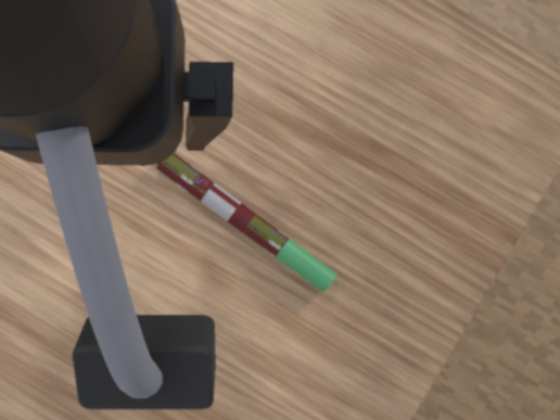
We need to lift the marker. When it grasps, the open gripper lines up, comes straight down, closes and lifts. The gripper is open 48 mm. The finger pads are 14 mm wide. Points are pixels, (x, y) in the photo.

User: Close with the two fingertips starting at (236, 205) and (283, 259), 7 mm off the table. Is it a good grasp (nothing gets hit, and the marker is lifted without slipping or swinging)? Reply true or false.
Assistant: false
